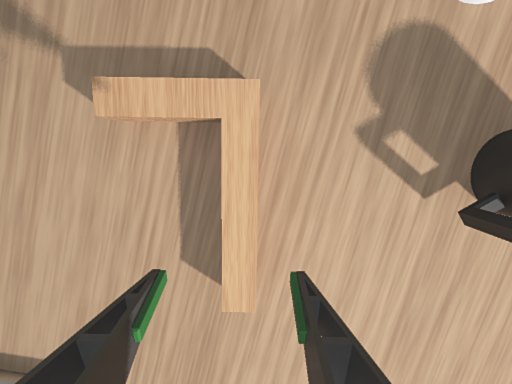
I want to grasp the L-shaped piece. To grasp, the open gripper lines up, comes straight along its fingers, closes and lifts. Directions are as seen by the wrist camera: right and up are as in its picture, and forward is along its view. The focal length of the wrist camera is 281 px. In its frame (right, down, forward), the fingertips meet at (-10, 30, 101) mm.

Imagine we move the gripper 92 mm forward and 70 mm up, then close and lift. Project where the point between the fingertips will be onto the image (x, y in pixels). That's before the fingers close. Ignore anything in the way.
(242, 133)

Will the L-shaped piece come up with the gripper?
Yes.

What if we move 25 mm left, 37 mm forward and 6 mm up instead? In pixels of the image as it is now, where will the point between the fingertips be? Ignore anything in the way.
(185, 240)

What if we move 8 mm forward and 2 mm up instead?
(230, 263)

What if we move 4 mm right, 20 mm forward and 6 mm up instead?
(241, 247)
